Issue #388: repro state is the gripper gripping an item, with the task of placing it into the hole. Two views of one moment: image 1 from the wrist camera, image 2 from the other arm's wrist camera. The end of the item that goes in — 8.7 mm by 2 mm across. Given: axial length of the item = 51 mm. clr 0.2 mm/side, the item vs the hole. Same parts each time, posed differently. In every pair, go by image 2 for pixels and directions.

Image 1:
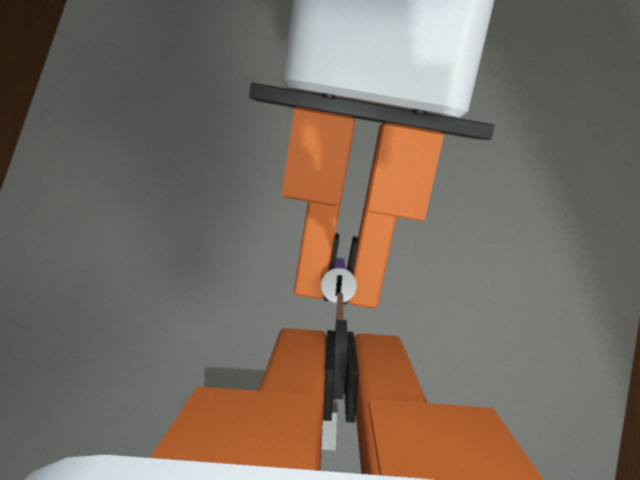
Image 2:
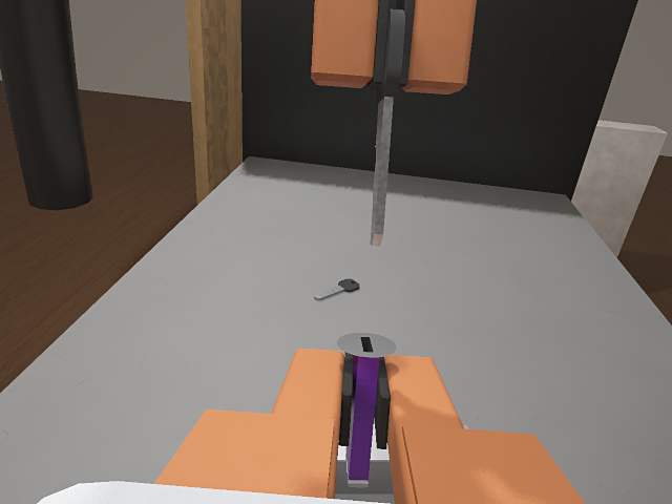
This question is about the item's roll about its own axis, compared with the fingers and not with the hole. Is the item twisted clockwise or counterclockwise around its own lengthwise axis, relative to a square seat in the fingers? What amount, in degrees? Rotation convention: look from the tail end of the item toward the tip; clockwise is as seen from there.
0 degrees
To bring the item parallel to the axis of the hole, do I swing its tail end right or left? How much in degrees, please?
1 degree right

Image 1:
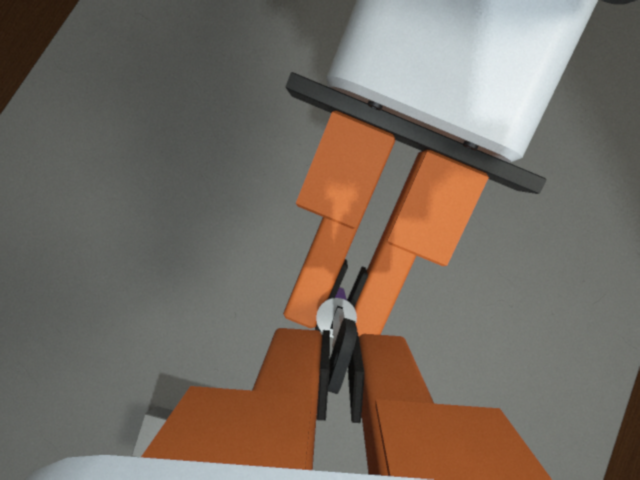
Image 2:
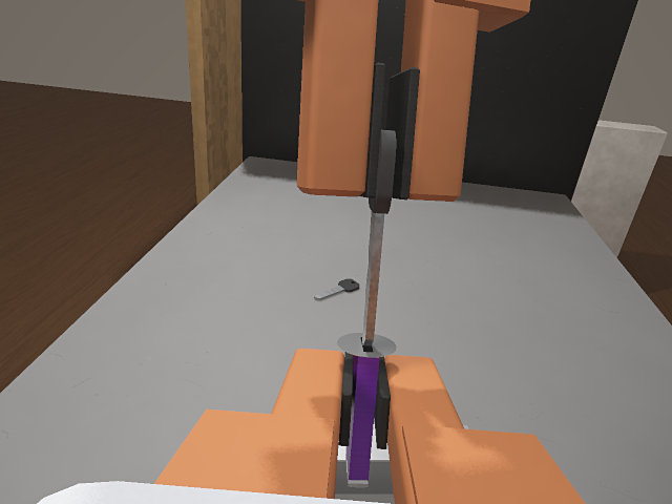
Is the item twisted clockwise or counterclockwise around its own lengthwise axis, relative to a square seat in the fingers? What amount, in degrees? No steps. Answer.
14 degrees clockwise
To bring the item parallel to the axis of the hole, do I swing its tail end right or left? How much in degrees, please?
0 degrees

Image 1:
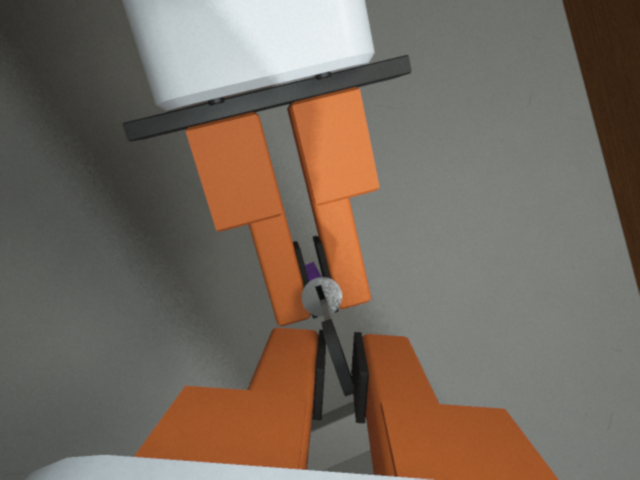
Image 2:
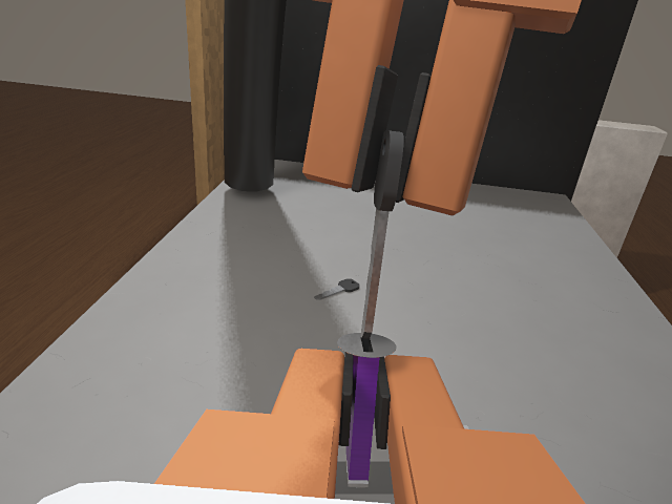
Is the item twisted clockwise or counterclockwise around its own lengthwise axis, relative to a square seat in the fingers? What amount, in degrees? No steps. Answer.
22 degrees counterclockwise
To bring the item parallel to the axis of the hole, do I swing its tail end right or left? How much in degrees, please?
3 degrees left

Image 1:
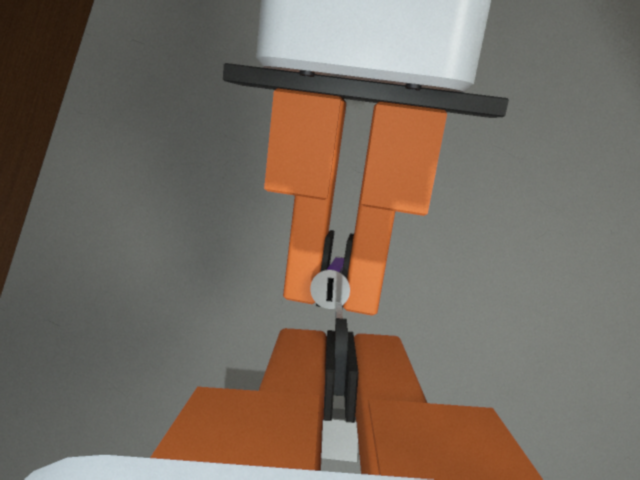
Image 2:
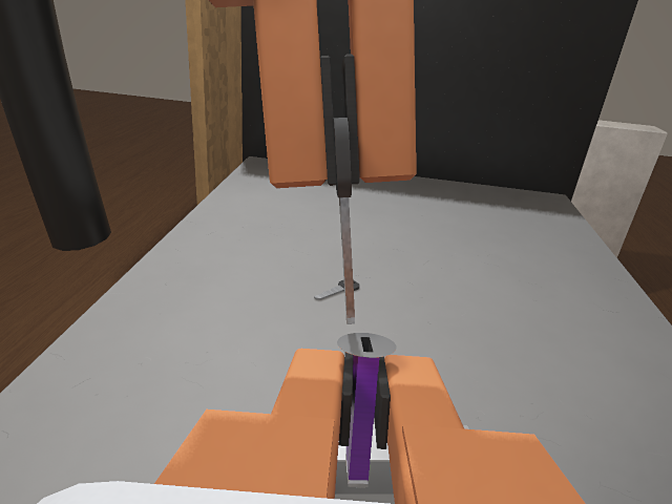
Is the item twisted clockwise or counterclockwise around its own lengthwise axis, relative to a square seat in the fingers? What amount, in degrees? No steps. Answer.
0 degrees
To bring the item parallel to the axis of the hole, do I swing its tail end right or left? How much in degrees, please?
7 degrees right
